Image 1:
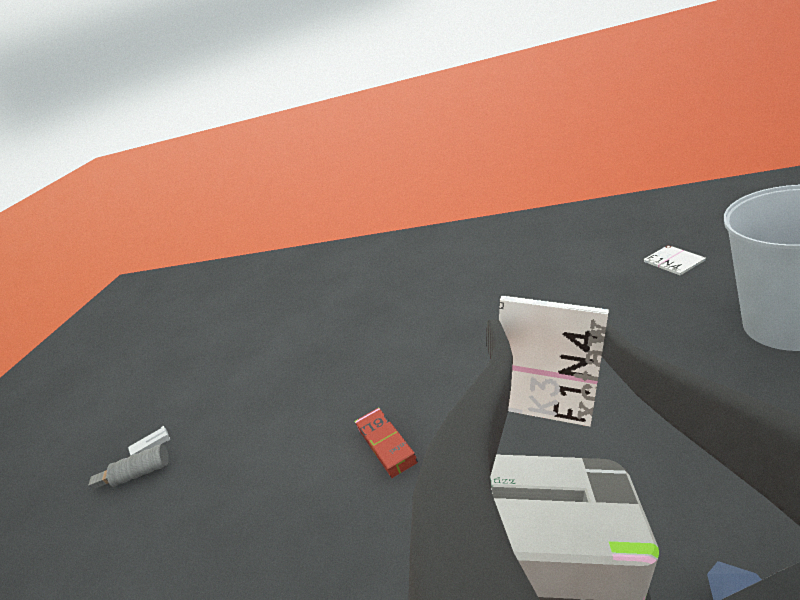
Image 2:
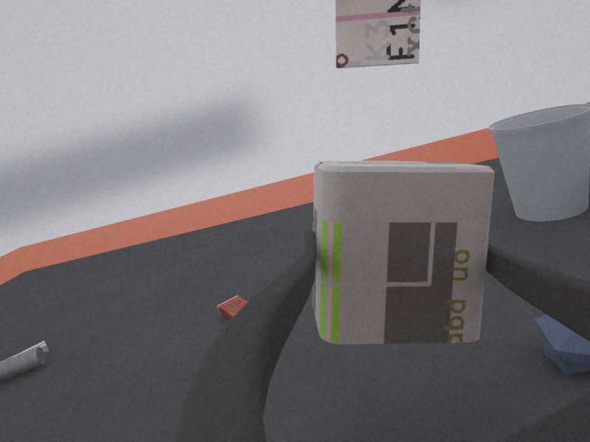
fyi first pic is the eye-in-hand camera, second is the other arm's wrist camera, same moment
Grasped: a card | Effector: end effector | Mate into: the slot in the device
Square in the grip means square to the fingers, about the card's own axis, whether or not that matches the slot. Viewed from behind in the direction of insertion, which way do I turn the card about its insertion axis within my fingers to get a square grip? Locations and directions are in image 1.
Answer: Anticlockwise

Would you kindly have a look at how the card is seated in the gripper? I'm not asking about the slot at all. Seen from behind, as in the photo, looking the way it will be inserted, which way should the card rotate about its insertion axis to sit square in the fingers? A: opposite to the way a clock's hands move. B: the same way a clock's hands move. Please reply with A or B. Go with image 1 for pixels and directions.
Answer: A

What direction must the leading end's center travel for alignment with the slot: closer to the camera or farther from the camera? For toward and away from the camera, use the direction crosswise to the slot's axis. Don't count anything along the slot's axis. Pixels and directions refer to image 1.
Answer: farther

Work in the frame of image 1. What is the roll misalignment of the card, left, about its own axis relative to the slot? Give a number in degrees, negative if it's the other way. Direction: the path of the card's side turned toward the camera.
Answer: 16

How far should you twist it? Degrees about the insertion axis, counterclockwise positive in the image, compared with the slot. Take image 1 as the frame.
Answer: +16

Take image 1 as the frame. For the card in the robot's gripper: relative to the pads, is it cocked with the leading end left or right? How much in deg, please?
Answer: 2° right

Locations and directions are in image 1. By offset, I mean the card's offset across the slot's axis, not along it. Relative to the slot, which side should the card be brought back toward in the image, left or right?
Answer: Right

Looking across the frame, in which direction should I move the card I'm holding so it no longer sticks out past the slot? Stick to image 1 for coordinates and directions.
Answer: To the right.

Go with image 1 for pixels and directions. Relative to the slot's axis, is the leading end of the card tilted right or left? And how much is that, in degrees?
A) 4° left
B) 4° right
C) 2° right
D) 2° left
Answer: C

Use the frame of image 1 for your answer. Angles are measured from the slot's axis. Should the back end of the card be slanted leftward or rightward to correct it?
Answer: It should be slanted rightward.
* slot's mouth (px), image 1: [539, 493]
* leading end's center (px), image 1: [541, 415]
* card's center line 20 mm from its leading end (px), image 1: [548, 348]
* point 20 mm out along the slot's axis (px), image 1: [548, 437]
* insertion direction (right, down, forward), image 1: [-0.01, 0.88, 0.47]
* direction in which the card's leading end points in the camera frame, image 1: [0.03, 0.89, 0.46]
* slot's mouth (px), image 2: [381, 163]
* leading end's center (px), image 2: [376, 65]
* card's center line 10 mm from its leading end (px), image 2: [377, 29]
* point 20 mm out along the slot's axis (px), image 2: [384, 96]
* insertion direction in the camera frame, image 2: [-0.01, 0.98, 0.18]
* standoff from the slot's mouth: 28.7 mm
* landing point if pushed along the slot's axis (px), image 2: [372, 163]
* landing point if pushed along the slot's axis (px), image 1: [528, 497]

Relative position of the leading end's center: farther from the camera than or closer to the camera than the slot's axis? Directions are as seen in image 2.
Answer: closer

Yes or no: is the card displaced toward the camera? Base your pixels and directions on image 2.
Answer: Yes
